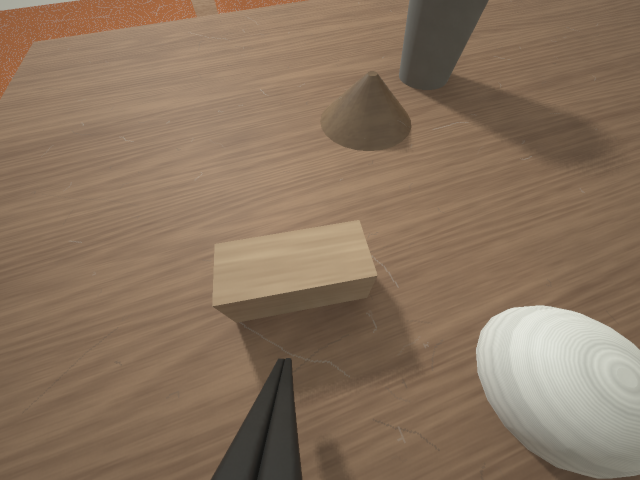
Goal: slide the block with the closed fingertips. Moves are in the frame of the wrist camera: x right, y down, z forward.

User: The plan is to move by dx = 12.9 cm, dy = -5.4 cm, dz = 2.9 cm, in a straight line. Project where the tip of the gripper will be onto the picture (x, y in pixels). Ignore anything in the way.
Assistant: (557, 226)

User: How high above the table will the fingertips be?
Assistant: 2.1 cm

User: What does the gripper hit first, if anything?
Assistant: Nothing

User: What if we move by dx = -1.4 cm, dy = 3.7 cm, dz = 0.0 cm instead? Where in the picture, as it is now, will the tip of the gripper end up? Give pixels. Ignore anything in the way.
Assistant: (247, 467)

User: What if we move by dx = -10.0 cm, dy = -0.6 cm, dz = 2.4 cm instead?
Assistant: (79, 328)
